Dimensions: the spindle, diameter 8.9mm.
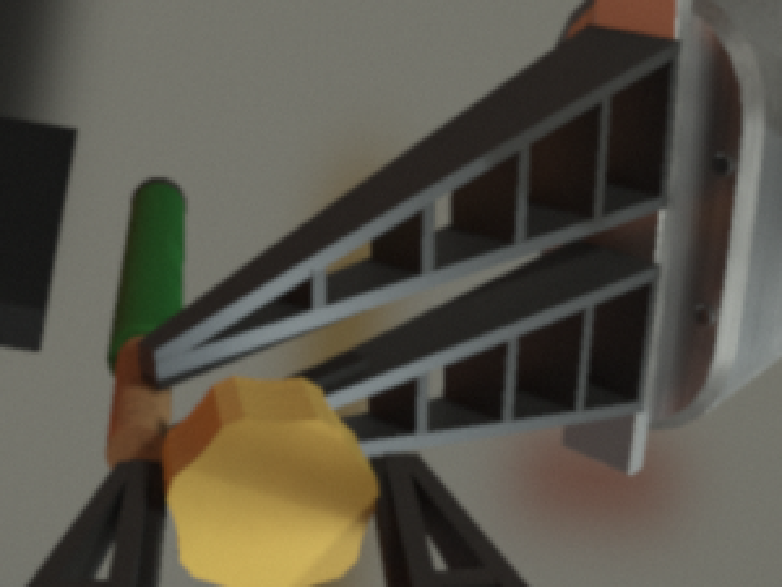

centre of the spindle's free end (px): x=137, y=455
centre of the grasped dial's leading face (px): x=259, y=463
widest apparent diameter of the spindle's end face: 65 px
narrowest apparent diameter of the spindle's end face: 56 px
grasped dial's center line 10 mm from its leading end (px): x=269, y=496
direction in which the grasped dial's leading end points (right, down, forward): [-0.15, -0.31, 0.94]
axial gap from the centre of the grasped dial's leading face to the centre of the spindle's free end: 2.7 mm
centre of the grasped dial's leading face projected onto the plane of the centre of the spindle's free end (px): x=258, y=452
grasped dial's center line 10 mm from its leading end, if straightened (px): x=264, y=503

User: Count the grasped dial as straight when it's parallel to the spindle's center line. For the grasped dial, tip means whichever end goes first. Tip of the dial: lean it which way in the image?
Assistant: Right

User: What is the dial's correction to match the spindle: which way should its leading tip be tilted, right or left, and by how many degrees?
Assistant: Right, 4 degrees

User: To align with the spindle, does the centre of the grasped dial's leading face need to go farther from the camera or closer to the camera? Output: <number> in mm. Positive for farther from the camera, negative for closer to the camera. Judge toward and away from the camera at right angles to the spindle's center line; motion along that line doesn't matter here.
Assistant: 0.0

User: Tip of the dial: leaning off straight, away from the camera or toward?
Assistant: Away
